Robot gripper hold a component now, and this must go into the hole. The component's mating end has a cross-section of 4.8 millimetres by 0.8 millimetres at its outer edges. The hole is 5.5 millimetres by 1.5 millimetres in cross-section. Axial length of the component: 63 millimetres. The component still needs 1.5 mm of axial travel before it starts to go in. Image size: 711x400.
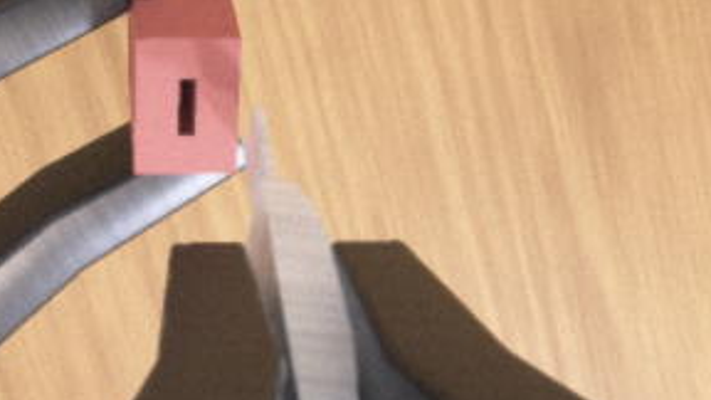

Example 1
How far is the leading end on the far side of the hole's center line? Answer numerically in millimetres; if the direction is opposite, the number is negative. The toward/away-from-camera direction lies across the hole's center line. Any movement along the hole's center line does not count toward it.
2.5

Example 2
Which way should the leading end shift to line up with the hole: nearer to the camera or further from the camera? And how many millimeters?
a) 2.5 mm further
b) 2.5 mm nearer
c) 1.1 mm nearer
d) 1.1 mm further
b

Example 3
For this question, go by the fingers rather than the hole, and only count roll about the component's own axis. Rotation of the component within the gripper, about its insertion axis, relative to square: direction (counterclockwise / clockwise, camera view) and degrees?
clockwise, 8°

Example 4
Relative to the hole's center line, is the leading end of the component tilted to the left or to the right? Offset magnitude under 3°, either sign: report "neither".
neither

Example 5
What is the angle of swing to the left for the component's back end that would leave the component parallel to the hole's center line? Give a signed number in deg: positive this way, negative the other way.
-1

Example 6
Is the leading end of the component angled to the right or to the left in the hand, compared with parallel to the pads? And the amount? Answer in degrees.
1° right

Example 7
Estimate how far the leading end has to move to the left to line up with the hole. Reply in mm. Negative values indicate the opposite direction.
5.2

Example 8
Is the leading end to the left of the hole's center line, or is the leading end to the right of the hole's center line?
right

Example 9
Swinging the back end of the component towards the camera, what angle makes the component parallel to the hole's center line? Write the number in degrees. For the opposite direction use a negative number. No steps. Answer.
4

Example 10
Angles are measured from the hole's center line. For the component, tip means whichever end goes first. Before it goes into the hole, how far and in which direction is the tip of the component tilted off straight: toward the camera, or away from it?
4° toward the camera

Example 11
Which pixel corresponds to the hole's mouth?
(187, 107)

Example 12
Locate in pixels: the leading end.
(253, 130)

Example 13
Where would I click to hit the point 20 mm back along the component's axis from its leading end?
(277, 264)

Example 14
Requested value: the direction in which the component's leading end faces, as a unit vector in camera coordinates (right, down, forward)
[0.02, -0.48, 0.88]

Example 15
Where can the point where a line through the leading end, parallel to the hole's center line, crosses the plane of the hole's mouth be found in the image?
(251, 122)

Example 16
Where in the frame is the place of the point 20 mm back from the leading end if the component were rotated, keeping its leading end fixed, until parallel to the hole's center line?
(280, 249)
